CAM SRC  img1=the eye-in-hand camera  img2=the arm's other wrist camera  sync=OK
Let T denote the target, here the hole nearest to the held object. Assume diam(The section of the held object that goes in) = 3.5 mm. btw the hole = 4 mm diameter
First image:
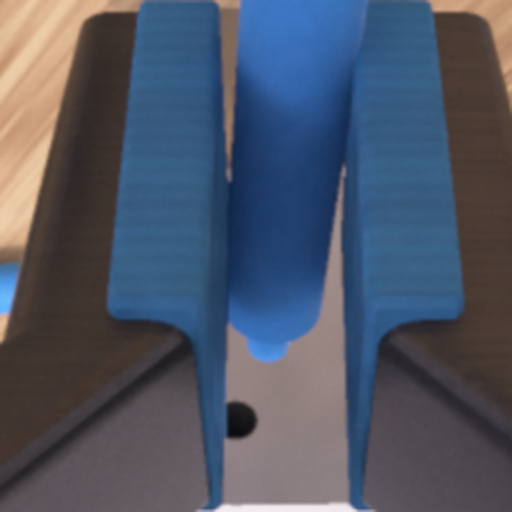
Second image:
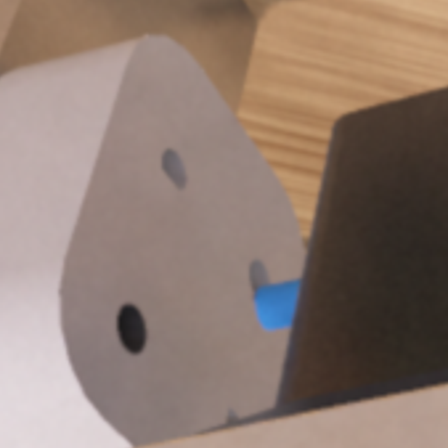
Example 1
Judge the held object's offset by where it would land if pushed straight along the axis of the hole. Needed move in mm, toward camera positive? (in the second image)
3.4 mm
